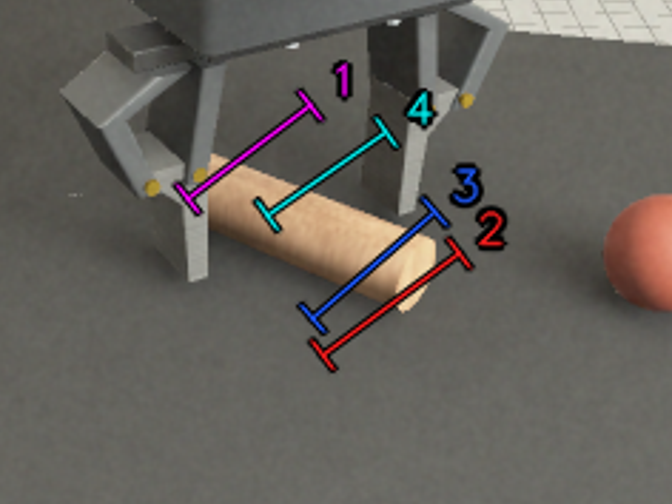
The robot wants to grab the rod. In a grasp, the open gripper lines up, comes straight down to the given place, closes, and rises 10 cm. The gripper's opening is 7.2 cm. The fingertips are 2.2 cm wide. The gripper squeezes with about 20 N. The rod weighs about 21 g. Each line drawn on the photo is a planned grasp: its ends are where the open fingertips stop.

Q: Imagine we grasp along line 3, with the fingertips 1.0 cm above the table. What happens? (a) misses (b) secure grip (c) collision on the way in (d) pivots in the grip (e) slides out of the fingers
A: b
